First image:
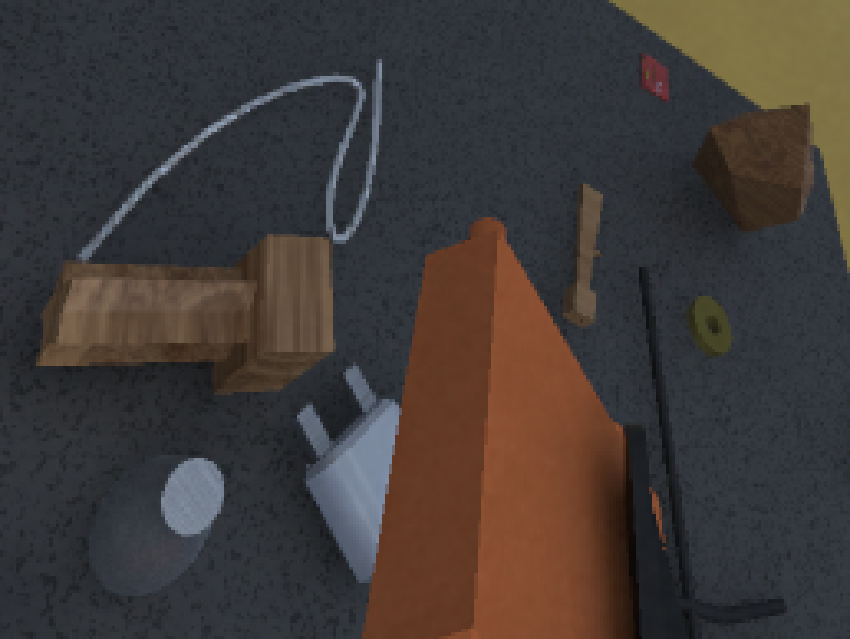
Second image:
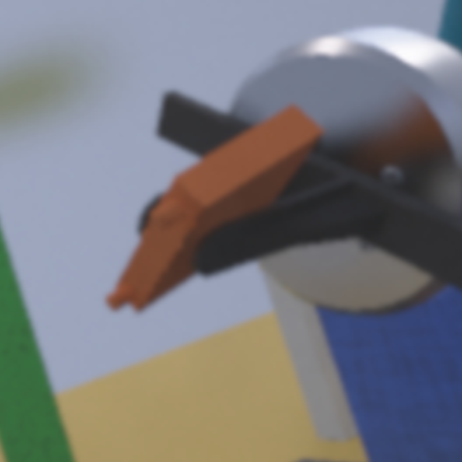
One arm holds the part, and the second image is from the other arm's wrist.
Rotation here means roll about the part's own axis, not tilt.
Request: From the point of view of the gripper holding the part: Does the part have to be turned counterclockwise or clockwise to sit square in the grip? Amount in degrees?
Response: Clockwise, 24°
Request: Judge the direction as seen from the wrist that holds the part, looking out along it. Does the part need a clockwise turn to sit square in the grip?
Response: Yes
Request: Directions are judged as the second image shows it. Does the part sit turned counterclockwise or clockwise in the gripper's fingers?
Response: Clockwise
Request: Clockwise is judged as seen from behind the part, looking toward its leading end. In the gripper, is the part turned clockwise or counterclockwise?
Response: Counterclockwise
